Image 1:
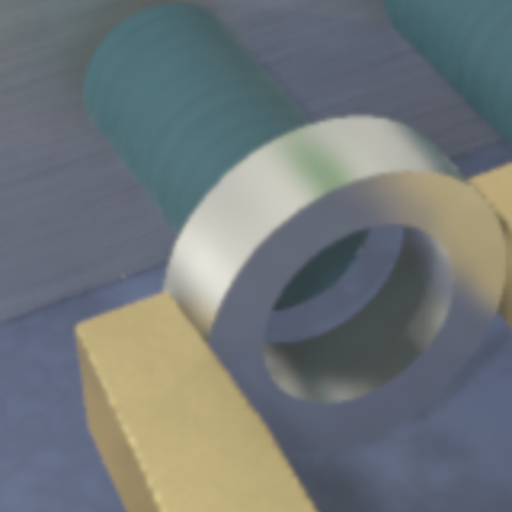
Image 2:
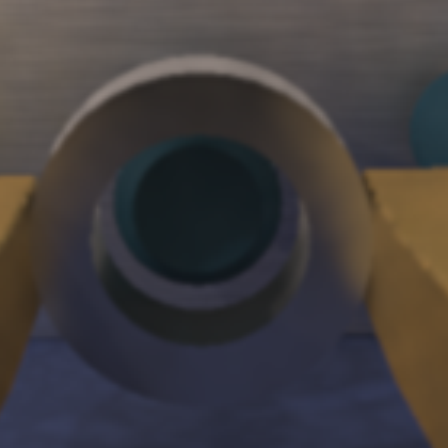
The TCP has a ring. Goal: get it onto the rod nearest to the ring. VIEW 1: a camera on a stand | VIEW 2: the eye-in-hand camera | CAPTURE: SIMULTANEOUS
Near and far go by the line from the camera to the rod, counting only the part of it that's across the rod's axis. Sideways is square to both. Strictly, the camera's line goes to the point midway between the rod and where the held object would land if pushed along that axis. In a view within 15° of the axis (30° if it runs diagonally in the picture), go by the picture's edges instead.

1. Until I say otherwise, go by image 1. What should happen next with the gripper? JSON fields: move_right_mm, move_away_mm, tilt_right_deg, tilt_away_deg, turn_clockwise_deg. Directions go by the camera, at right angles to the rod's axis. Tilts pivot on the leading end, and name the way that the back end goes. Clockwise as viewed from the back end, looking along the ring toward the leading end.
{"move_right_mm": -0.3, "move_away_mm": 0.1, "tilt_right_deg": 0, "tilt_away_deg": 0, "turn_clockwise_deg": 0}
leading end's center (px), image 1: [312, 256]
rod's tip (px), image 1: [302, 249]
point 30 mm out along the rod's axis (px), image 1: [467, 451]
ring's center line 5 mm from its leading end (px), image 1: [338, 288]
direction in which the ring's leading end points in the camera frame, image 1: [-0.47, -0.49, 0.74]
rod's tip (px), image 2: [197, 209]
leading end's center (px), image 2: [199, 212]
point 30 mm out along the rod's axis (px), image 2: [198, 326]
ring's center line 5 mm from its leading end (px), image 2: [199, 227]
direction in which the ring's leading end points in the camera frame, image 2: [0.03, -0.11, 0.99]
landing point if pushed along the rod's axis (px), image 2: [199, 207]
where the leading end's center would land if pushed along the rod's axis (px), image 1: [304, 246]
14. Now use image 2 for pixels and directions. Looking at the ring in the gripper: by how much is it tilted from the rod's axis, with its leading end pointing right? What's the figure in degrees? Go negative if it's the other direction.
0
